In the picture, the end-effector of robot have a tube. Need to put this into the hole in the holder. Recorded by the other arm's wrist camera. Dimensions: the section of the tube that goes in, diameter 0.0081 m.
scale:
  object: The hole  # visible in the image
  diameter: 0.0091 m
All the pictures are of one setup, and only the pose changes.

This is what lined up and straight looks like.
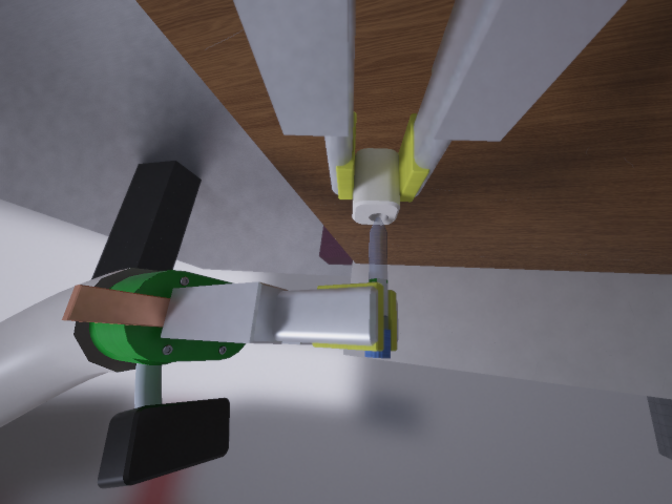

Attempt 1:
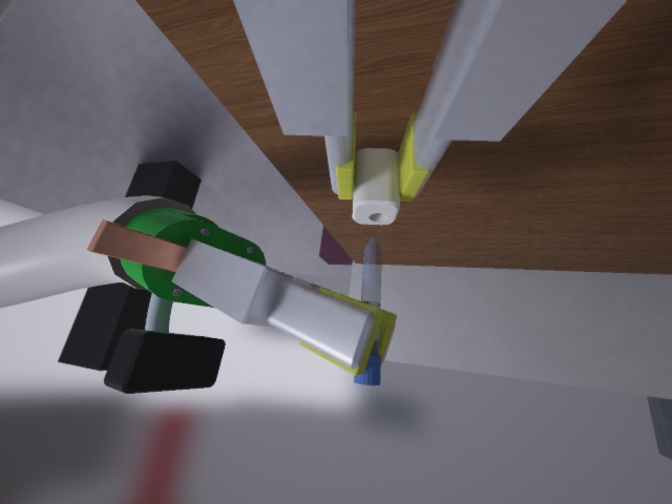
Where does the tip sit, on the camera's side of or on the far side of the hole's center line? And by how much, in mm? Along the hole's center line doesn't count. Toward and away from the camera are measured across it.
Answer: far side, 0.7 mm

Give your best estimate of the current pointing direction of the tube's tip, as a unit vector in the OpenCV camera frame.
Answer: [0.08, -0.94, 0.33]

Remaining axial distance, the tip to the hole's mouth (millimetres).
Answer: 9.5 mm

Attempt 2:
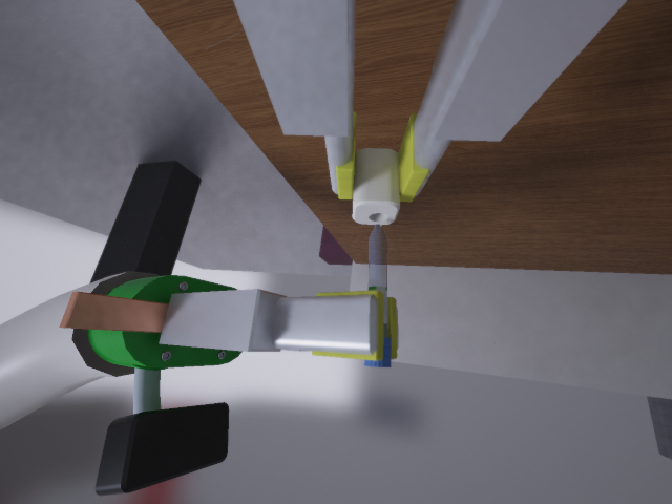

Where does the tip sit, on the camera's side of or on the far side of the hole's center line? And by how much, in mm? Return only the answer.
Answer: far side, 0.1 mm

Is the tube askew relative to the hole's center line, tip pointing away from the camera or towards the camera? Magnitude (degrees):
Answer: 0 degrees

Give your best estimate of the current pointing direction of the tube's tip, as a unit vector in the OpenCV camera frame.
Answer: [0.04, -0.94, 0.34]

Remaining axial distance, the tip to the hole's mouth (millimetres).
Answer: 3.3 mm

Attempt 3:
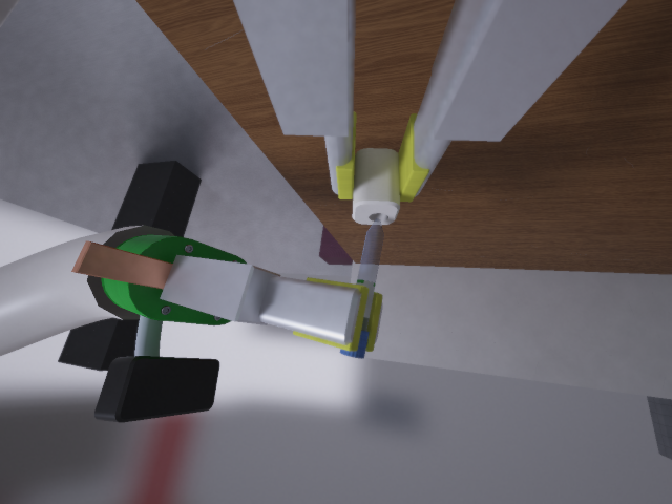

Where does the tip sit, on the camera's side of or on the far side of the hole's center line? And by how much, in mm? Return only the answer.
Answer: camera's side, 0.3 mm

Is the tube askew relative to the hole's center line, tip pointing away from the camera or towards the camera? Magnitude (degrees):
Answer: towards, 4 degrees

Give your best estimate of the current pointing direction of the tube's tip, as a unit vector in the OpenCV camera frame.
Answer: [0.21, -0.94, 0.25]

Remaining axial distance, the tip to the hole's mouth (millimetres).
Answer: 1.1 mm

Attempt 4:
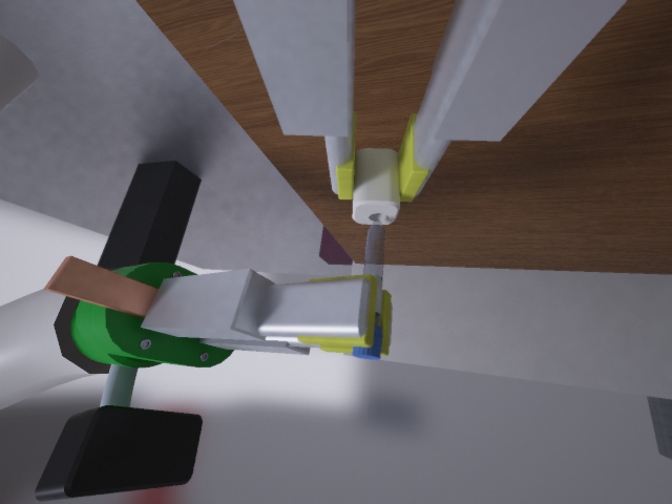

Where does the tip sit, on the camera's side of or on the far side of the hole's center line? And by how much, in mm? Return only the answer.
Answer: far side, 0.1 mm

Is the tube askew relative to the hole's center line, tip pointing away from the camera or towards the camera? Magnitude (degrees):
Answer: away, 10 degrees

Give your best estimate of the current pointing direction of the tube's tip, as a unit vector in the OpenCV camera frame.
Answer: [0.13, -0.86, 0.49]

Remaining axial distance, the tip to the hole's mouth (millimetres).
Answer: 0.9 mm
